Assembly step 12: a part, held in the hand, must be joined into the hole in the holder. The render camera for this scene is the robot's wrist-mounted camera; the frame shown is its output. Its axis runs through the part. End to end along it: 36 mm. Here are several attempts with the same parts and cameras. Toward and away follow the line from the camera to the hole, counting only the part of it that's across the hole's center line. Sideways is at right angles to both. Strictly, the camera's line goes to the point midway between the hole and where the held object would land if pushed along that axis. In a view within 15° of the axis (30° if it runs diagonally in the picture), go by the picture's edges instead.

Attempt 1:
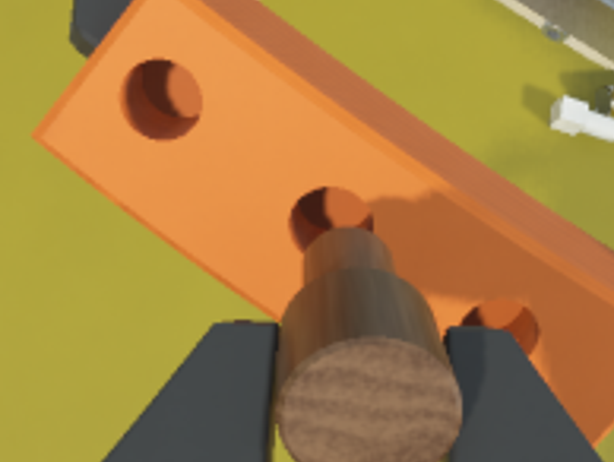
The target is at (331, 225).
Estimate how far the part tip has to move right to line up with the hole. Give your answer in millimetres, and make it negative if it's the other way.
-2.2

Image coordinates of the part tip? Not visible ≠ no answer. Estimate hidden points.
(347, 264)

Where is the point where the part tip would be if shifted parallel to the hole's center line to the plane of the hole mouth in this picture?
(349, 226)

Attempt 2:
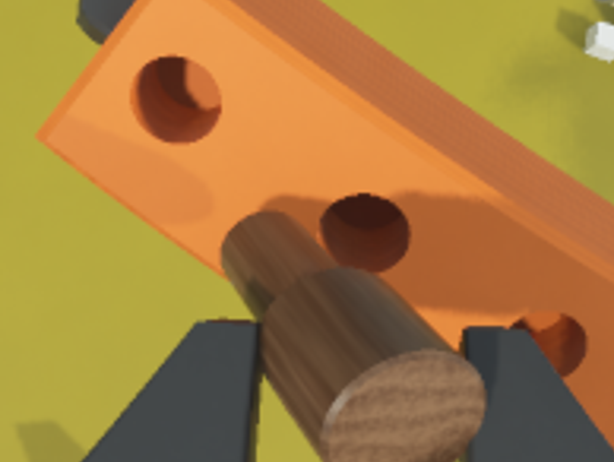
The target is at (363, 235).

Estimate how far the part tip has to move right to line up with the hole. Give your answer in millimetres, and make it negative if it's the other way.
10.4

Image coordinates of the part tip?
(260, 246)

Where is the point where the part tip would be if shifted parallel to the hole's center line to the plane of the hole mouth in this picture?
(266, 229)

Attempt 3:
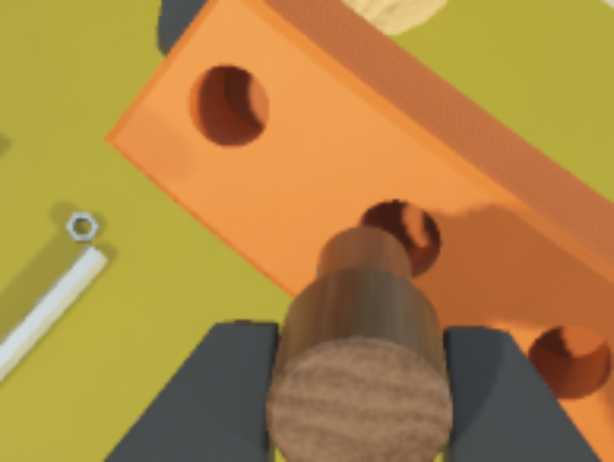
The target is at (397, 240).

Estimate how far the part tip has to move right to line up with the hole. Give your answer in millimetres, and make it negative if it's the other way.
1.8

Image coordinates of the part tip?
(363, 263)

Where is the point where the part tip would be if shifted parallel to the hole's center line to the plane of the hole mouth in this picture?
(380, 238)

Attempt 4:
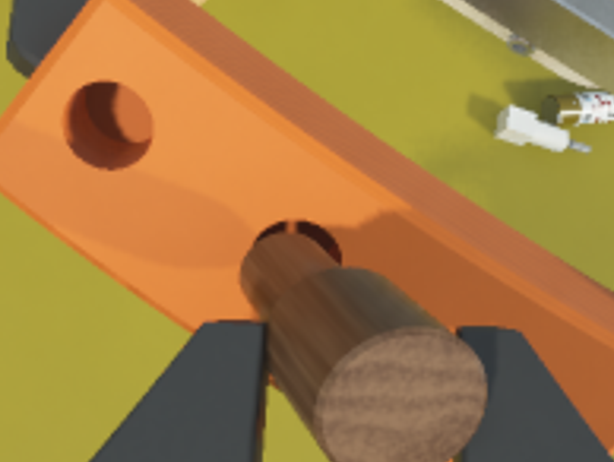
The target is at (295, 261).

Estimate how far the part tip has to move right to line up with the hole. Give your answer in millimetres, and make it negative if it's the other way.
1.5

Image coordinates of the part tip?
(281, 270)

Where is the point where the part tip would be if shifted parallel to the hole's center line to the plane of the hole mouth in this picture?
(281, 261)

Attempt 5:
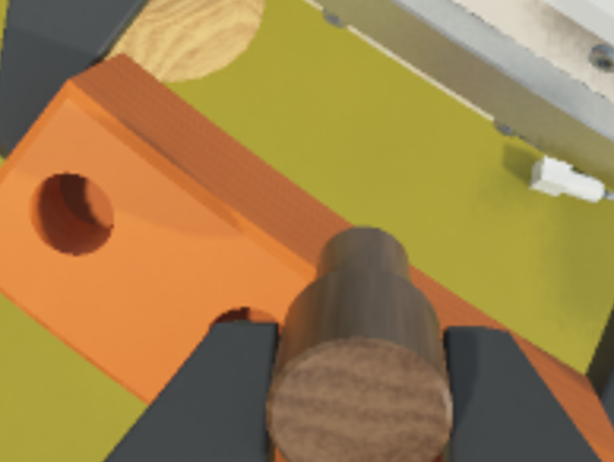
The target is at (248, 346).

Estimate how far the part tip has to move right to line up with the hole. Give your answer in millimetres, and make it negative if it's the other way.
-10.8

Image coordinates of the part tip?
(363, 263)

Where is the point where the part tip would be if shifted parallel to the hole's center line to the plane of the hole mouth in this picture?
(363, 249)

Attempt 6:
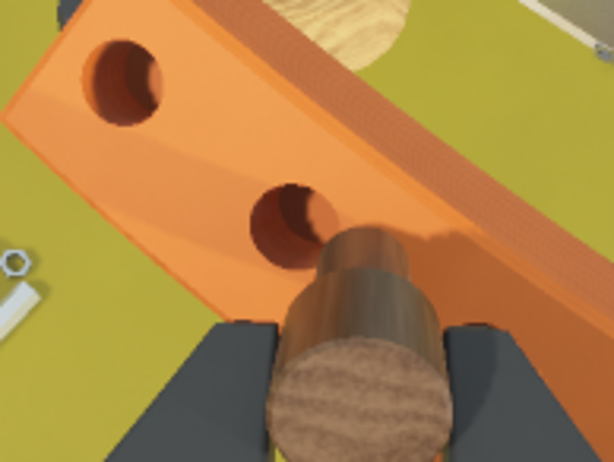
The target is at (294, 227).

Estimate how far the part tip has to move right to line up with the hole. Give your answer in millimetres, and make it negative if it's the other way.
-7.7

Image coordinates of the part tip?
(363, 263)

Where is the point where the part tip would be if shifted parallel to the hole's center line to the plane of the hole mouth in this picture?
(364, 261)

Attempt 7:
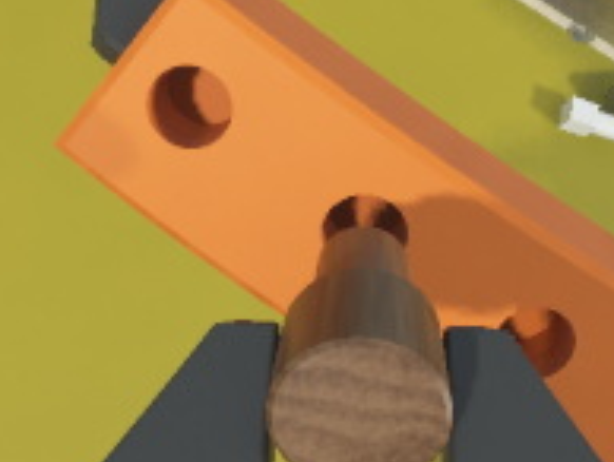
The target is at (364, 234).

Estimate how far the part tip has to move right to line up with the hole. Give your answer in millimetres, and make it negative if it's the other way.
0.0

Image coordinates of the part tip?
(363, 263)

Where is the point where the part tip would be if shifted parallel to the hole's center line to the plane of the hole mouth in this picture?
(364, 234)

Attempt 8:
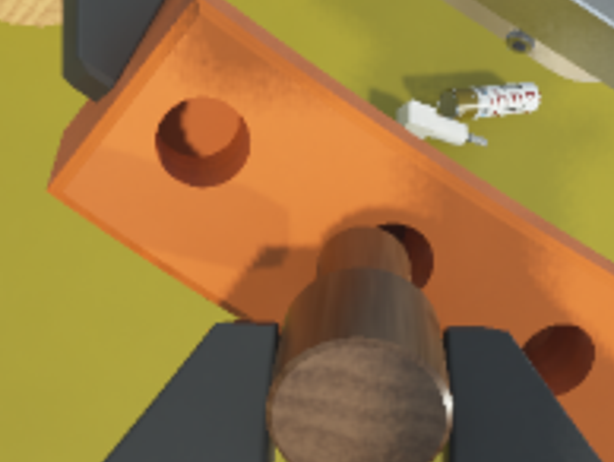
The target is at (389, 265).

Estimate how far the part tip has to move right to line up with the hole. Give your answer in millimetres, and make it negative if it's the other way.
2.3

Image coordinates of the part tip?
(363, 263)

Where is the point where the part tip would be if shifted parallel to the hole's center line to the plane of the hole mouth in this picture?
(358, 254)
